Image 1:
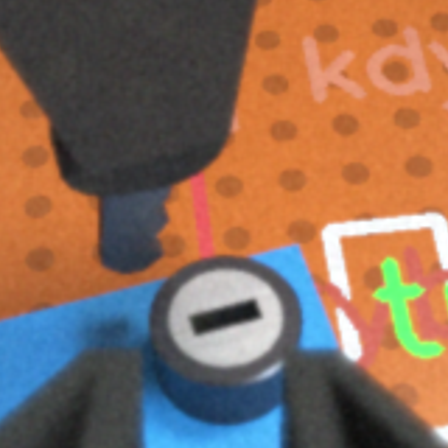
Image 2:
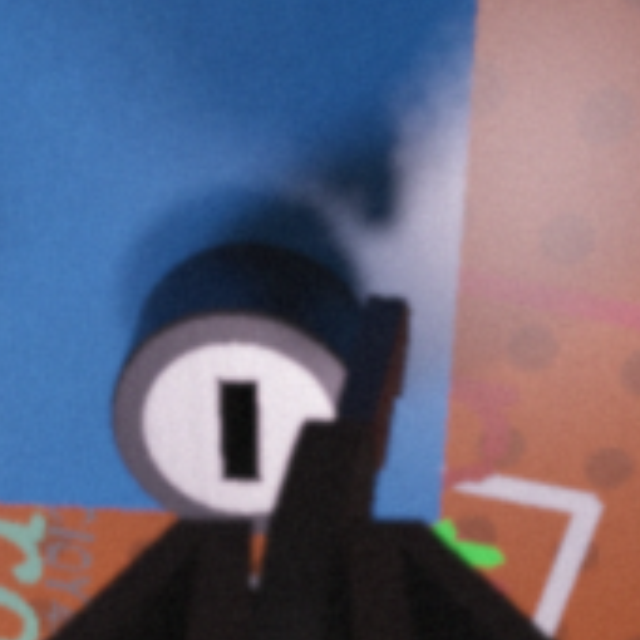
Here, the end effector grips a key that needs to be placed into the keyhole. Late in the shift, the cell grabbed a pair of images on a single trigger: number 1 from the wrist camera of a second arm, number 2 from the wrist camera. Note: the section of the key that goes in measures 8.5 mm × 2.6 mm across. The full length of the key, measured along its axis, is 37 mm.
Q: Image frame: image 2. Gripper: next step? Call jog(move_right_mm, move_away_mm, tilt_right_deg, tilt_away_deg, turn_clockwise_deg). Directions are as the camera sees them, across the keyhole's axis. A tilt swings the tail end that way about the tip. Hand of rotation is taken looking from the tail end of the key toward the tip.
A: jog(-9.7, 11.0, 5, -7, 0)
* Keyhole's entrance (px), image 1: (225, 317)
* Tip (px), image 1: (131, 264)
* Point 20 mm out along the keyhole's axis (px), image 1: (223, 217)
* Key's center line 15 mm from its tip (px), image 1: (135, 197)
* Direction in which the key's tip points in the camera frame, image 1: [-0.11, 0.34, 0.93]
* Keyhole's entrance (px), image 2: (239, 431)
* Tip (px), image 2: (392, 324)
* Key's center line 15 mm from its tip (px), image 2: (356, 458)
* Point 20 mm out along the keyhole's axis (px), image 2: (203, 596)
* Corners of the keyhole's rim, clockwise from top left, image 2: (215, 376), (260, 378), (262, 483), (220, 481)
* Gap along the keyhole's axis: 0.4 mm
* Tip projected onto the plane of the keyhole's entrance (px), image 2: (392, 321)
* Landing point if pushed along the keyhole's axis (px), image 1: (131, 266)
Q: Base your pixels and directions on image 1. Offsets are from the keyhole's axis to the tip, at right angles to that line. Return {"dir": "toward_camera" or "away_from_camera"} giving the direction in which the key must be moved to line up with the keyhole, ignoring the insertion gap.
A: {"dir": "toward_camera"}
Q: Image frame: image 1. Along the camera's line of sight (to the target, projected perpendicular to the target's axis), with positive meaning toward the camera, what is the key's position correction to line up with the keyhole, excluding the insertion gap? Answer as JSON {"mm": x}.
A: {"mm": 9.1}
